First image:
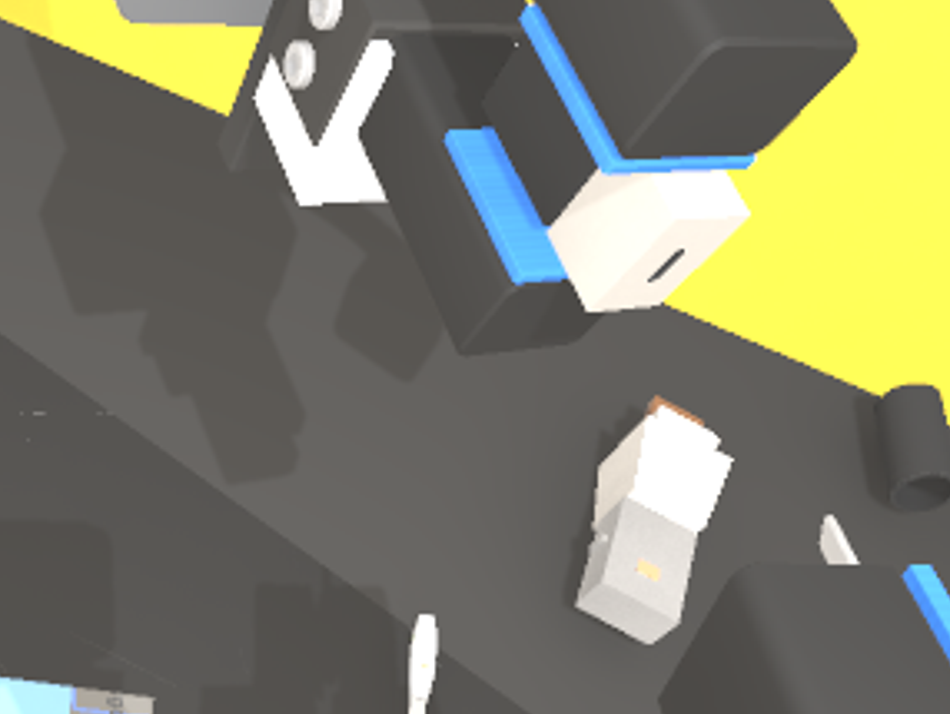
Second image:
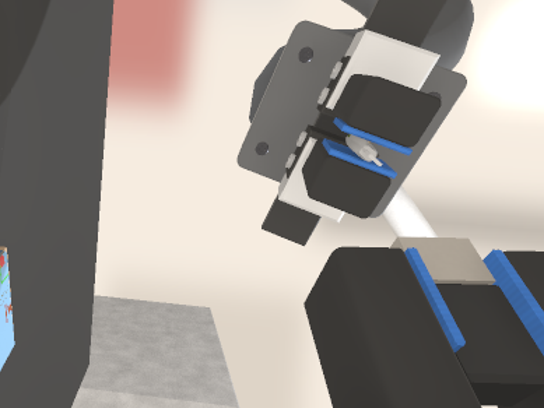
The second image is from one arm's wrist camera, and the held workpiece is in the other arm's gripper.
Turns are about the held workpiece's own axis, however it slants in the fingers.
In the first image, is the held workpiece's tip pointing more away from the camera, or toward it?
Away
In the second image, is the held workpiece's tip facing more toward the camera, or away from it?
Toward
